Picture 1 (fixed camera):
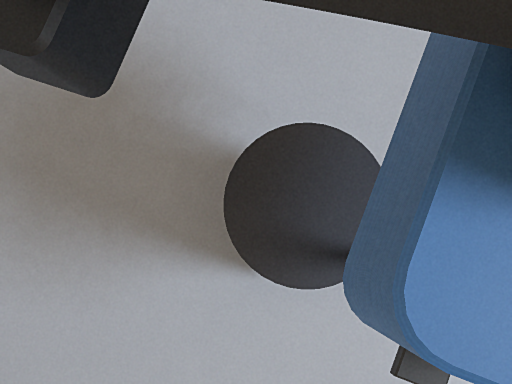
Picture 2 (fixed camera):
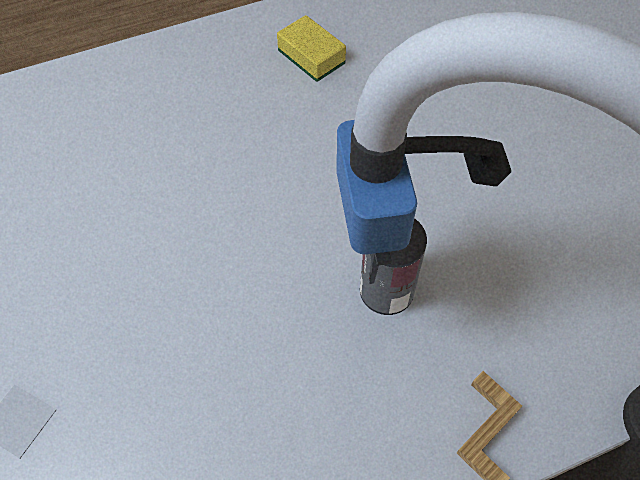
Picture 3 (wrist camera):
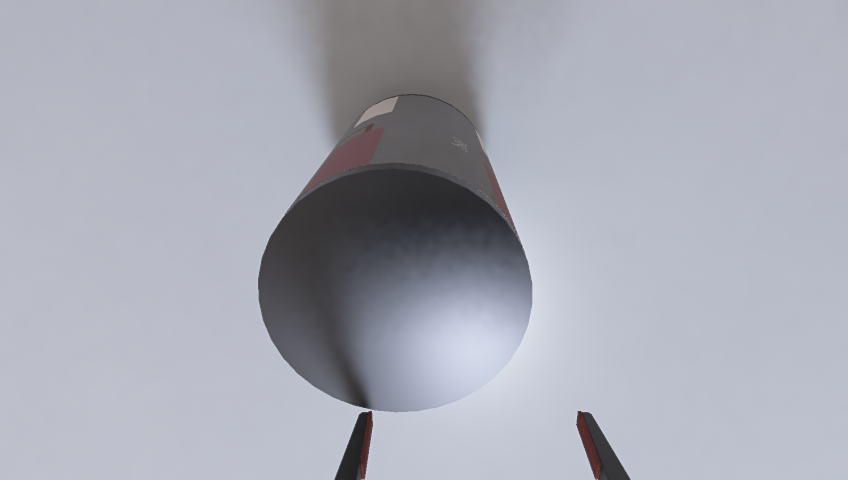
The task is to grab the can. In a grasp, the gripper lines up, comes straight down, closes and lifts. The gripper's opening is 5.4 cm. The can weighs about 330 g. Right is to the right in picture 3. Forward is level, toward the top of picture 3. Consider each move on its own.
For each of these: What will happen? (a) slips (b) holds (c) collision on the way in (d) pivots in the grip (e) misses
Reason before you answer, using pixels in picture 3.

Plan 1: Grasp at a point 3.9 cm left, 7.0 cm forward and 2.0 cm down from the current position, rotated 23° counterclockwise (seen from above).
Open fingertips: (231, 178) and (422, 92)
Their height above the table: 10.2 cm
Way in: clear.
Between the pads: nothing. They close 0.5 cm to the side of it.
Answer: e

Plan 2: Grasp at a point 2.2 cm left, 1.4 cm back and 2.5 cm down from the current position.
Open fingertips: (314, 399) and (484, 399)
Their height above the table: 9.7 cm
Way in: clear.
Between the pads: nothing. They close 1.4 cm to the side of it.
Answer: e
